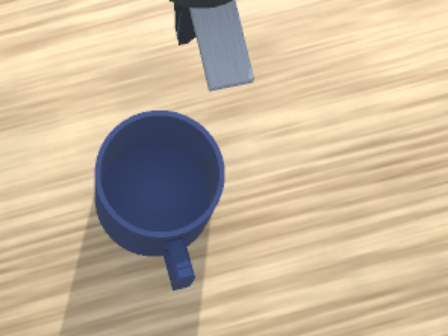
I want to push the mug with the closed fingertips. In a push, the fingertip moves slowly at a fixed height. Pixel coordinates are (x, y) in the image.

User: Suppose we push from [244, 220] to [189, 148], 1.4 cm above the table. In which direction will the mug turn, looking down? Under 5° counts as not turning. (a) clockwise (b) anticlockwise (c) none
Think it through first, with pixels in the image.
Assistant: In the image, it goes mostly up.
The center of mass is at [158, 196]. Projected to the push's height, it's at [156, 202].
The push's line passes right of the center of mass.
Pushing up, right of the center of mass, turns it counterclockwise.
Answer: b
